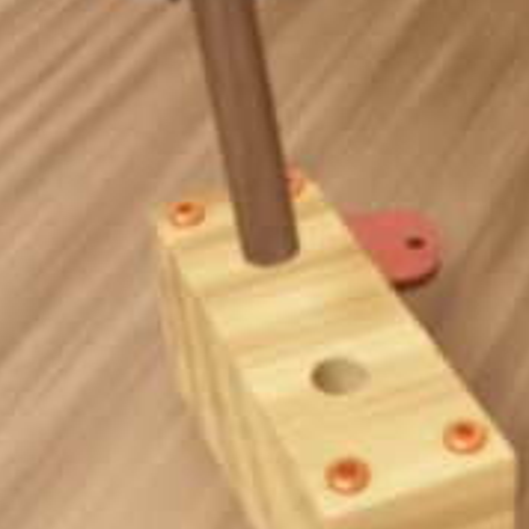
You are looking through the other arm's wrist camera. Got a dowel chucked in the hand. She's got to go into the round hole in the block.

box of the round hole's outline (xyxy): [309, 356, 368, 395]
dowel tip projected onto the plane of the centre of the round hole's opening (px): x=282, y=376
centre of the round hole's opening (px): x=339, y=375
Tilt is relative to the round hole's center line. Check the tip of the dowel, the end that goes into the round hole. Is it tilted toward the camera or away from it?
Toward the camera
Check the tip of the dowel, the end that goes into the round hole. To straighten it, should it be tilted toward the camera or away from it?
Away from it
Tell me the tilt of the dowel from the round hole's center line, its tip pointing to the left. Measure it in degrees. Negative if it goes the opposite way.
-6
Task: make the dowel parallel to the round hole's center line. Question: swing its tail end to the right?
yes
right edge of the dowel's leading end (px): x=298, y=250
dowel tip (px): x=272, y=254
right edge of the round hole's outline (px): x=368, y=373
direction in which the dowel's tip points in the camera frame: [0.15, 0.85, 0.50]
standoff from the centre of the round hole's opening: 23.5 mm
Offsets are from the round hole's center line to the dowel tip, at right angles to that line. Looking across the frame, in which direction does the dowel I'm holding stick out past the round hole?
To the left.
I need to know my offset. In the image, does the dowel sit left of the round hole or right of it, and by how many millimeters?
Left of it, 8.6 mm
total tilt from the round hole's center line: 12°
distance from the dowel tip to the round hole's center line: 8.6 mm
